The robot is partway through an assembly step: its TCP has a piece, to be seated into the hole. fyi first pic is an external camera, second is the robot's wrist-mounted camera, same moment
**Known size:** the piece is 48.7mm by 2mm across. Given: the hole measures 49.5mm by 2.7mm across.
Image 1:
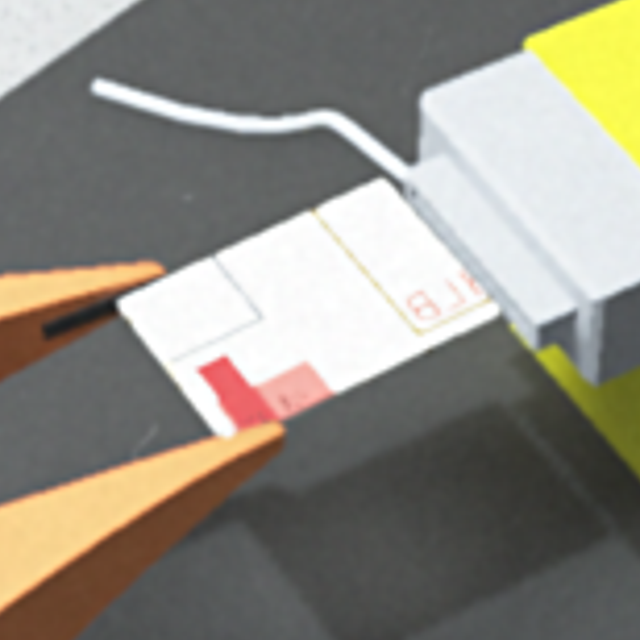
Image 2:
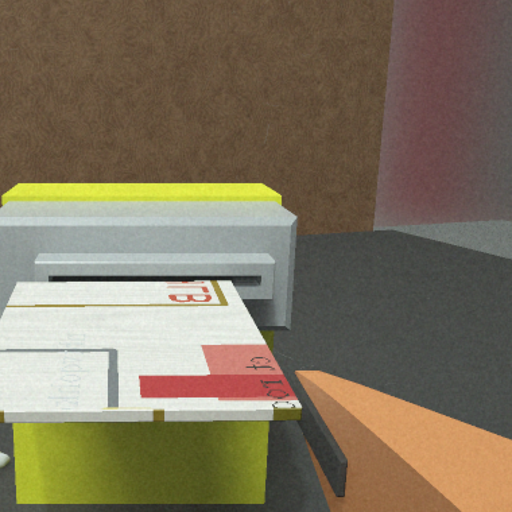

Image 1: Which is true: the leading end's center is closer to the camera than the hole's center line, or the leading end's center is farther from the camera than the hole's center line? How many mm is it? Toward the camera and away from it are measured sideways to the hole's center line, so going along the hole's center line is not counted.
farther, 4.7 mm
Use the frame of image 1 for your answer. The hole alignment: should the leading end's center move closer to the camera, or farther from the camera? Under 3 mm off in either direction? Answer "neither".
closer
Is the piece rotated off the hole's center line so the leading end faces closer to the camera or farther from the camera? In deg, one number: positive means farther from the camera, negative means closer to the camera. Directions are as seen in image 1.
-0.7
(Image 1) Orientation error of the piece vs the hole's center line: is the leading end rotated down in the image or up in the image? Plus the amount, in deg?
up, 2.2°
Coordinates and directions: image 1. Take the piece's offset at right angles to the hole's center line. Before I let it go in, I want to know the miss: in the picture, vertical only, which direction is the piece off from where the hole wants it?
Up
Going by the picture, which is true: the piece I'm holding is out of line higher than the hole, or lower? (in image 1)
higher
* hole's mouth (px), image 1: [468, 260]
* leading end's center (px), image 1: [440, 246]
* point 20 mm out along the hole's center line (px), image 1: [392, 293]
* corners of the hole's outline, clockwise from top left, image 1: [412, 189], [528, 325], [528, 334], [411, 197]
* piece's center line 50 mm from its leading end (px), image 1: [249, 338]
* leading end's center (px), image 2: [124, 285]
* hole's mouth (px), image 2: [154, 281]
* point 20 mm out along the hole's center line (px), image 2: [157, 303]
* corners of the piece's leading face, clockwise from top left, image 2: [17, 281], [230, 280], [230, 289], [18, 290]
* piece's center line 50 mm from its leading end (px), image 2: [128, 366]
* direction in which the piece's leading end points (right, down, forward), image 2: [-0.02, -0.32, 0.95]
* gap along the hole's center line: 3.1 mm
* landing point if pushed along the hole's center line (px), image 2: [124, 282]
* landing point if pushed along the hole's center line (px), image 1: [452, 241]
